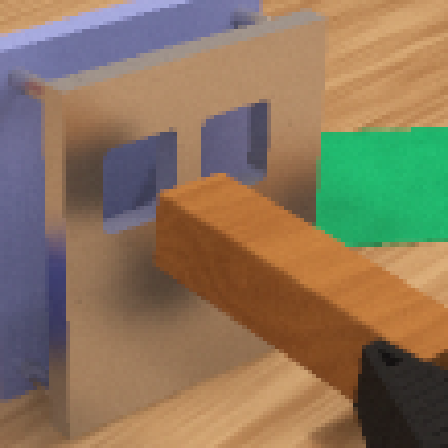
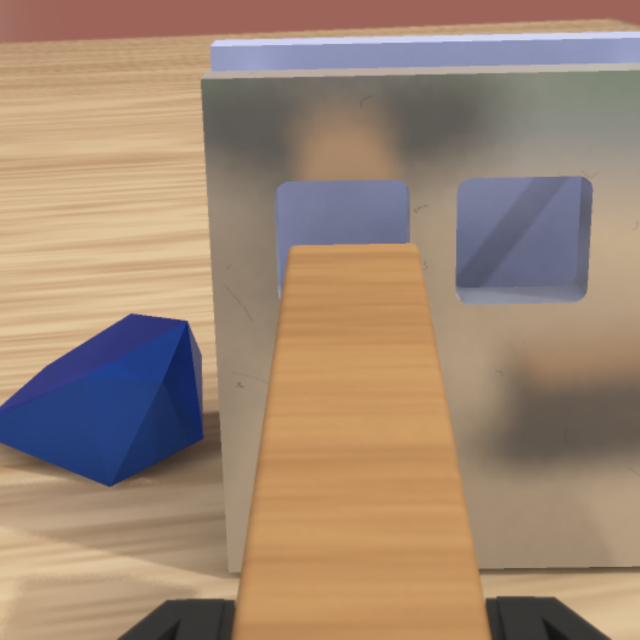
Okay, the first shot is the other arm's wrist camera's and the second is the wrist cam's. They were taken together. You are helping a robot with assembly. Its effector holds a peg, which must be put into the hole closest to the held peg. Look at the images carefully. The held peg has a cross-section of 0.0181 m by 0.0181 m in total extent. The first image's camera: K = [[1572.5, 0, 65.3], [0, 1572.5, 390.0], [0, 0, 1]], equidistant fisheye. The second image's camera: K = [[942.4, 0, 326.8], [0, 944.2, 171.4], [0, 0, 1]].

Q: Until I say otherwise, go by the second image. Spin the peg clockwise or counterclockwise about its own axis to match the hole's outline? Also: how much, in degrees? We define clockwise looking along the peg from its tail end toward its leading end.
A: 0°
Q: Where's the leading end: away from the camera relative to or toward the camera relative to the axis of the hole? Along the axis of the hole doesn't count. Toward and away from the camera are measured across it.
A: away
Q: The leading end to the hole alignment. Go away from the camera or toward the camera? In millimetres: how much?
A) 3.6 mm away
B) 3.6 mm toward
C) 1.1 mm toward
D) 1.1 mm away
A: B
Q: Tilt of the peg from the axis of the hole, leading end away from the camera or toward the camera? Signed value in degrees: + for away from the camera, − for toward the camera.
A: -3
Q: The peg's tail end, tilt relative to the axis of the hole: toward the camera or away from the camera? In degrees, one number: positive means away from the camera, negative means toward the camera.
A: 3
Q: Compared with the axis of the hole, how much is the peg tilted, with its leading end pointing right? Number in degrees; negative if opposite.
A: 1
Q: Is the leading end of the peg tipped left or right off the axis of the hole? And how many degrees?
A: right, 1°
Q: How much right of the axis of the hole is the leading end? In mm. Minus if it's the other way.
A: 1.3
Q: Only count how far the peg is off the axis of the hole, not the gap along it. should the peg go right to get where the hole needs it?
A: no
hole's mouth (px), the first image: (140, 182)
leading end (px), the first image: (189, 219)
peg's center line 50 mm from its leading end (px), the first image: (354, 325)
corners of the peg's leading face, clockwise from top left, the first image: (157, 193), (224, 170), (218, 243), (154, 268)
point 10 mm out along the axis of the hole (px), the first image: (170, 198)
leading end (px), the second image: (354, 304)
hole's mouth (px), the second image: (343, 244)
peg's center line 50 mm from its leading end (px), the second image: (359, 551)
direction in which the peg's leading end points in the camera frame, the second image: [0.02, -0.31, 0.95]
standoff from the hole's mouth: 14.7 mm
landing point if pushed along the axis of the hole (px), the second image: (352, 266)
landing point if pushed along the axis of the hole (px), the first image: (145, 195)
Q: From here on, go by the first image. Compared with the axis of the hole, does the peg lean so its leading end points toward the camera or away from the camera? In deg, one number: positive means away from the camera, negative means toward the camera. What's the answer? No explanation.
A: -1
